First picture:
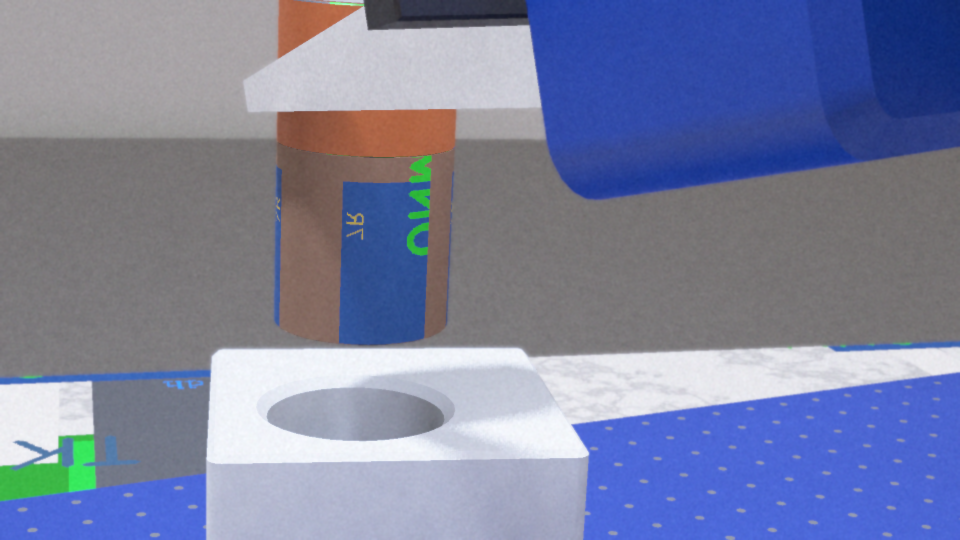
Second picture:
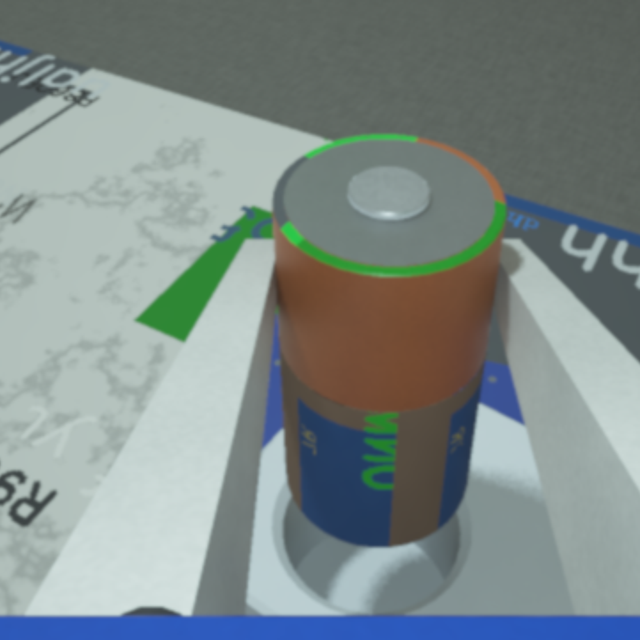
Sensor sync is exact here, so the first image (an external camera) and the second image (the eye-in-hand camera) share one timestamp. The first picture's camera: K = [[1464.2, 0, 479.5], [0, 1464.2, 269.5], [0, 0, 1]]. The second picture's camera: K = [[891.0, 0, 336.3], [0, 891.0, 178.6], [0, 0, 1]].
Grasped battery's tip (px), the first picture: x=360, y=321
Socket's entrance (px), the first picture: x=356, y=406
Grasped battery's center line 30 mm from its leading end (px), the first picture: x=365, y=166
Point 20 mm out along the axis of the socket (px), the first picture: x=358, y=306
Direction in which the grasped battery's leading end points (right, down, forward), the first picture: [-0.05, 0.97, 0.24]
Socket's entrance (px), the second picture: x=371, y=520
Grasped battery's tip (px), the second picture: x=376, y=465
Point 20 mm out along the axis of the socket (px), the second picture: x=374, y=454
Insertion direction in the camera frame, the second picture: [0.00, 0.81, 0.58]
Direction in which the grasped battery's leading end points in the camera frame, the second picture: [0.00, 0.81, 0.58]
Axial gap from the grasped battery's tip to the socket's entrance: 17.0 mm
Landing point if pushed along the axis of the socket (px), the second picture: x=374, y=520
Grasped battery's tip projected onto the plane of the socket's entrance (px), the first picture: x=358, y=405
